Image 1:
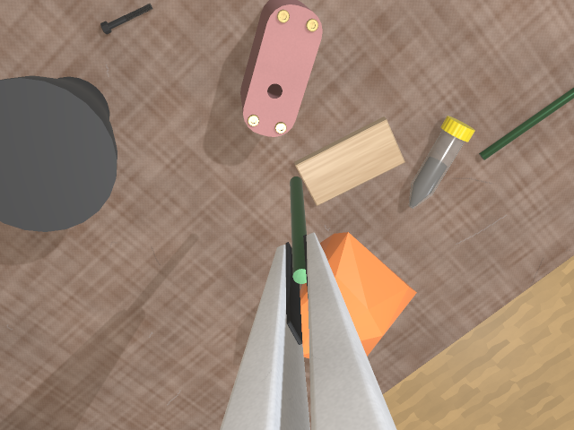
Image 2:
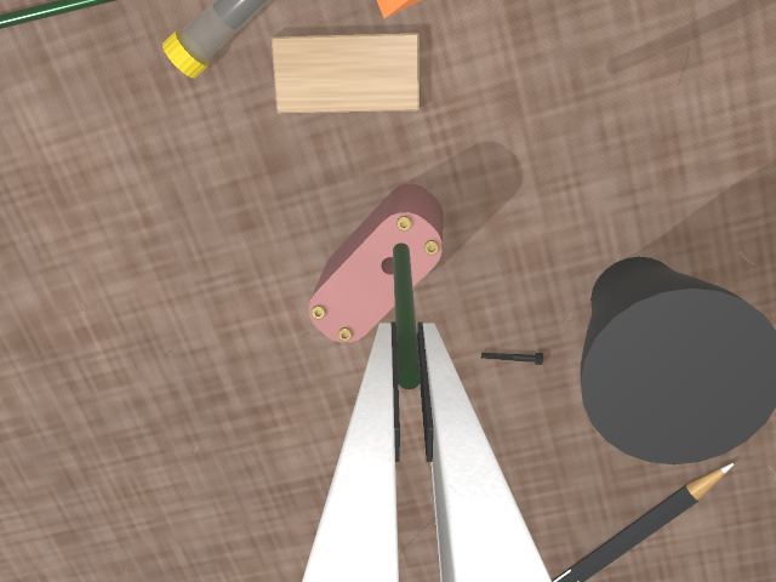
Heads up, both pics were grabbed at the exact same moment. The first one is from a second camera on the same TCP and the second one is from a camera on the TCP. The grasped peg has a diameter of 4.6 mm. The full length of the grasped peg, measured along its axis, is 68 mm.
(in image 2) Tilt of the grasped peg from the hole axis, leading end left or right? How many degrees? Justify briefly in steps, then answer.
Leading end at (401, 250)
50 mm back along its center line: (406, 337)
If it were straight, that would be at (387, 326)
The difference has a component of 20.3 px right
At about 4.61 px/mm, that's 20.3 / 4.61 = 4.4 mm
Its back end leans asin(4.4 / 50) = 5° that way, so its leading end points left
So: 5 deg left
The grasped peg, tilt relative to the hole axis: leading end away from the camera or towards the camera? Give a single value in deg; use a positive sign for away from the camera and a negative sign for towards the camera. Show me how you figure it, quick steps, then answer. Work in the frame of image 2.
Leading end at (401, 250)
50 mm back along its center line: (406, 337)
If it were straight, that would be at (387, 326)
The difference has a component of 7.1 px away from the camera
At about 4.17 px/mm, that's 7.1 / 4.17 = 1.7 mm
Its back end leans asin(1.7 / 50) = 2° that way, so its leading end points towards the camera
So: -2
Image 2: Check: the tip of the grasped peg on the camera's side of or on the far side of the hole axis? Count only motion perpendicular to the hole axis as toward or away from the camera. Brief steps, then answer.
Image 2: leading end at (401, 250), hole at (390, 266)
Image 1: leading end at (296, 182), hole at (274, 91)
Let g be the gap along the axis, d the offset away from image 2's camera, and s the offset to the right in image 2
s ≈ 2.3 mm
In image 2 it looks -4.7 mm out along the axis: 0.35 g + 0.94 d - 0.01 s = -4.7
In image 1 it looks 33.7 mm out along the axis: 0.25 g - 0.97 d - 0.06 s = 33.7
Solving: g = 47.5 mm, d = -22.7 mm
So: camera's side
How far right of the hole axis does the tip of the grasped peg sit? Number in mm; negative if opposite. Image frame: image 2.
2.3
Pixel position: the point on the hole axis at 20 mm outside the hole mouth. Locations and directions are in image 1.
(279, 103)
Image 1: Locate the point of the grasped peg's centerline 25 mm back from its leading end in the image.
(297, 210)
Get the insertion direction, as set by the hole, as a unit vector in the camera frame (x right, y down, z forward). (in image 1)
[-0.09, -0.43, 0.90]
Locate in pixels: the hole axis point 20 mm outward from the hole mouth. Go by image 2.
(386, 287)
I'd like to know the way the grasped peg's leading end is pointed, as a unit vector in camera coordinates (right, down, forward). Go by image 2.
[0.00, -0.43, 0.90]
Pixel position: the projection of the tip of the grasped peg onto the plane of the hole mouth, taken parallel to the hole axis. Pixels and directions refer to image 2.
(409, 203)
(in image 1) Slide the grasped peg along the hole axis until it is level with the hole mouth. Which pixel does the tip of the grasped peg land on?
(283, 141)
